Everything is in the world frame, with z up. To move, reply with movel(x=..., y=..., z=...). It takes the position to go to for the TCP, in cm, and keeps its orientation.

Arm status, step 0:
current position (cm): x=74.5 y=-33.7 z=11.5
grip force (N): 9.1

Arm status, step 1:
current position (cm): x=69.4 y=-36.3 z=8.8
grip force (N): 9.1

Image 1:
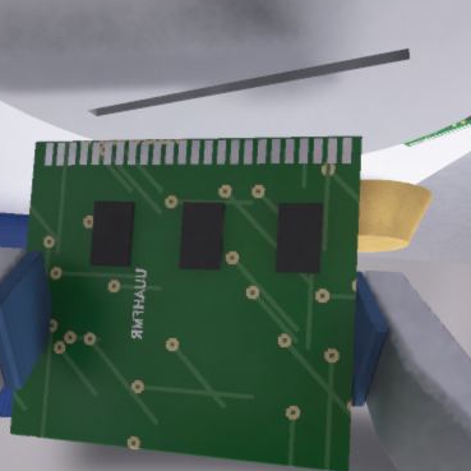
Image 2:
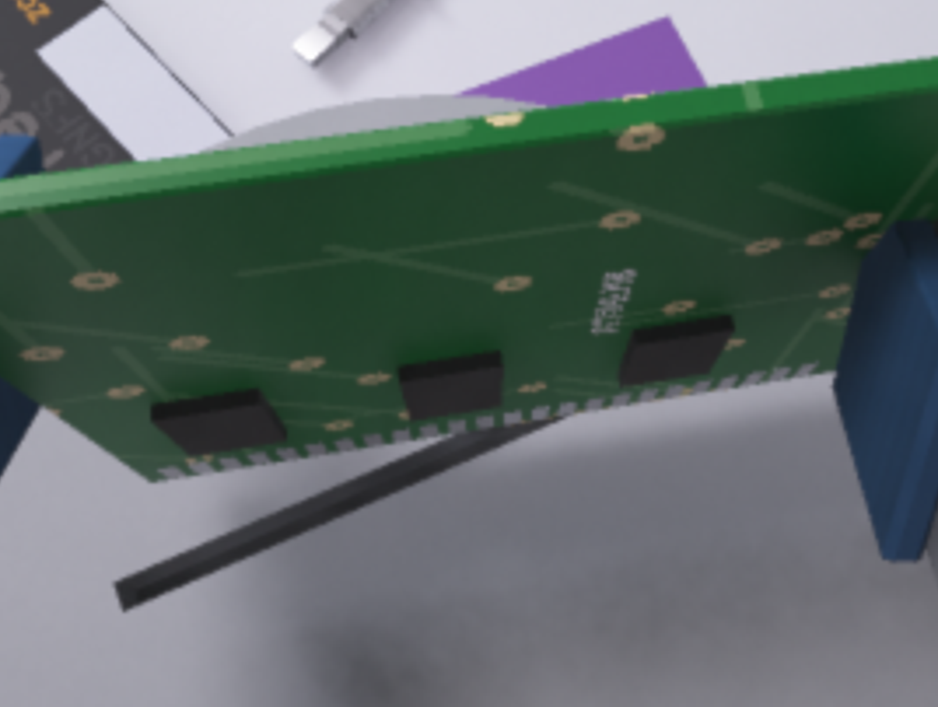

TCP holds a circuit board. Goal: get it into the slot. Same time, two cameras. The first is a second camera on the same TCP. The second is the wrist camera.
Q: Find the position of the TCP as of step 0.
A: x=74.5 y=-33.7 z=11.5

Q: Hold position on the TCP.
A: movel(x=69.4, y=-36.3, z=8.8)
